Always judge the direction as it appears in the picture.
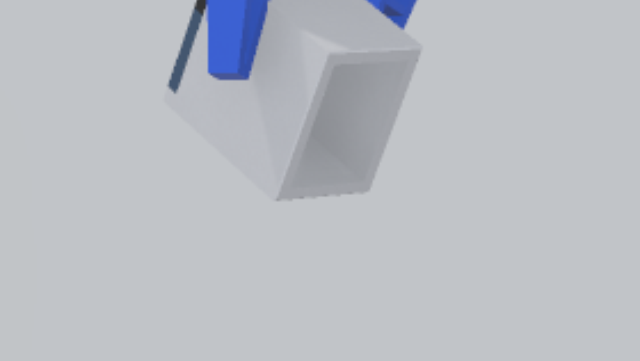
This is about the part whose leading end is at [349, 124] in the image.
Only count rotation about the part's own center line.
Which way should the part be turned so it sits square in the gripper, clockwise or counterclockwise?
Clockwise
